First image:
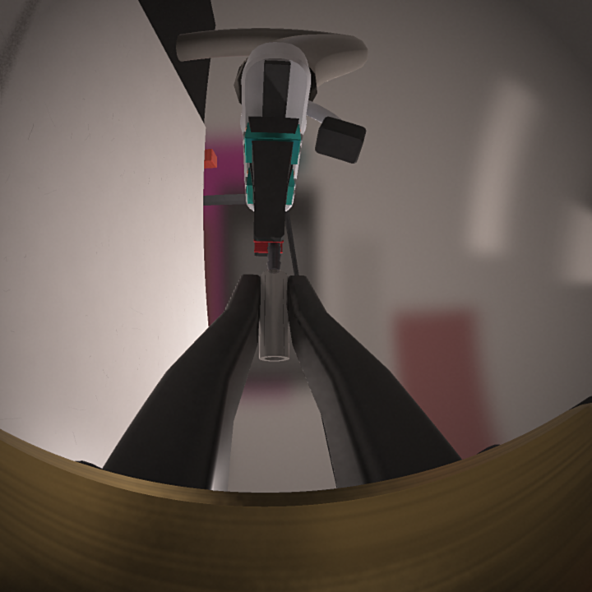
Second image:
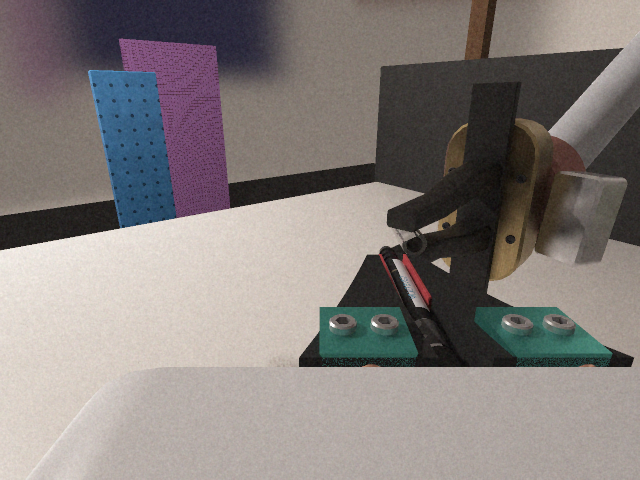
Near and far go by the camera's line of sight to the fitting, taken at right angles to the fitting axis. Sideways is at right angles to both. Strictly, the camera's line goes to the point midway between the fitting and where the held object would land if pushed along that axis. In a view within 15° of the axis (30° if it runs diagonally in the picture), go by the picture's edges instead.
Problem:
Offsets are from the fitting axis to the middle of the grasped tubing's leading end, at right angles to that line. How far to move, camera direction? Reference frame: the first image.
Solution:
13 mm away from the camera.
